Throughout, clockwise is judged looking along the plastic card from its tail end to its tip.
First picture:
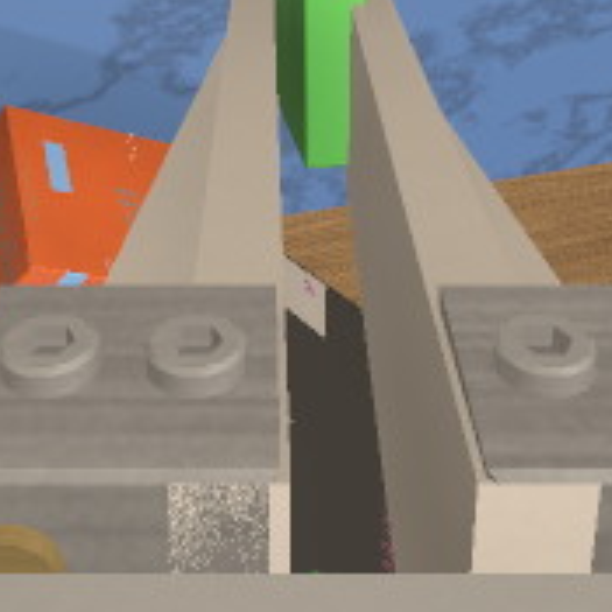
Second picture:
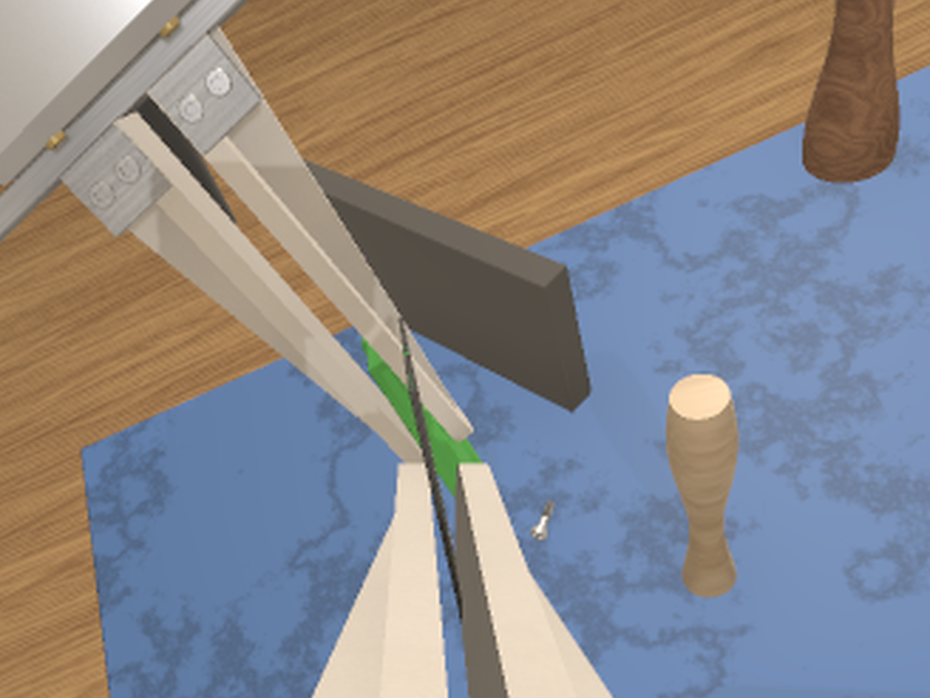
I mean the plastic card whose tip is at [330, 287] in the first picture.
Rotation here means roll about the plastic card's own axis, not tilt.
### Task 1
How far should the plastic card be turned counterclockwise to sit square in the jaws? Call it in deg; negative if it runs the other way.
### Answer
-13
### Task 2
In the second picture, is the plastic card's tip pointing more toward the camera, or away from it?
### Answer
away
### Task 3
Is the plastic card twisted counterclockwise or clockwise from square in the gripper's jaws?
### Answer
counterclockwise
